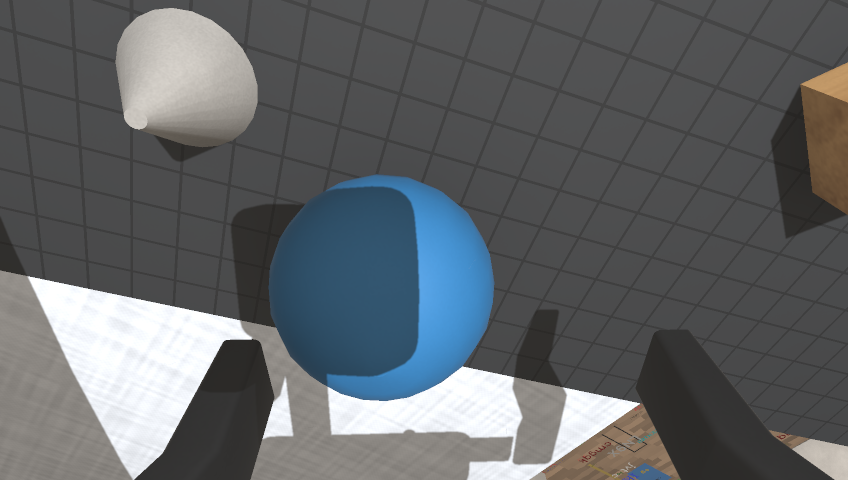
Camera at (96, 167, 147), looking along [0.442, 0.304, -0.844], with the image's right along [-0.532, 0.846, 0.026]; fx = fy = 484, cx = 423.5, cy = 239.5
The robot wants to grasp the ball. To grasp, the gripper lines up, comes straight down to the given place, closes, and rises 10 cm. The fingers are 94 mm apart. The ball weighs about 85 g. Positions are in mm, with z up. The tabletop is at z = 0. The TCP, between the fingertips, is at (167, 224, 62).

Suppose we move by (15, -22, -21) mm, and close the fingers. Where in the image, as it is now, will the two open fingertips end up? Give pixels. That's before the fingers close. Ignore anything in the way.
(194, 318) and (522, 311)

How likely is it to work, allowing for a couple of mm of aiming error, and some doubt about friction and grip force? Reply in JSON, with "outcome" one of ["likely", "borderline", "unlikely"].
{"outcome": "likely"}
